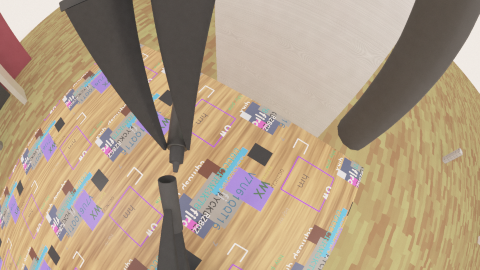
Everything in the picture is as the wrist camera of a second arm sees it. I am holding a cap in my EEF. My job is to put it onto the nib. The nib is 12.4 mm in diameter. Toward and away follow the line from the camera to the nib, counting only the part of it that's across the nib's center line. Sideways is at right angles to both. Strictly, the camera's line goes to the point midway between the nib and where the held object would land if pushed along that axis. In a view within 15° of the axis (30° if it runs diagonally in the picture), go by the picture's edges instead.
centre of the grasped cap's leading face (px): [167, 179]
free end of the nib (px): [175, 172]
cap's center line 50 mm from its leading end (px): [175, 227]
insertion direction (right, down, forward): [-0.04, -0.91, 0.42]
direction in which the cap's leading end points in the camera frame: [0.03, -0.97, -0.25]
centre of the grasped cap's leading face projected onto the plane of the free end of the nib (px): [167, 173]
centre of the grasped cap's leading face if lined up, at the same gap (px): [175, 178]
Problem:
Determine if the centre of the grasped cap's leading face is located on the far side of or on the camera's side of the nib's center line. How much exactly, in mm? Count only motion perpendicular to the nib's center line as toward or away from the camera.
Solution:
Hard to tell from this view: somewhere between 5 mm to the camera's side and 9 mm to the far side. I'd look again from closer, or from another side.
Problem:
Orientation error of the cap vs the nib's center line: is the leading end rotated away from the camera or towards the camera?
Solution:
towards
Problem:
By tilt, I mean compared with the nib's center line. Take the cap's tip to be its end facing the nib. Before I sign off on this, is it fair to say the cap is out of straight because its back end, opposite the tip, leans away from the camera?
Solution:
Yes
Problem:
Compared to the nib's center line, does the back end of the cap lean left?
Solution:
no
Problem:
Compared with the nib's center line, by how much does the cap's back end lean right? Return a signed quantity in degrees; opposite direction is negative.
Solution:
10
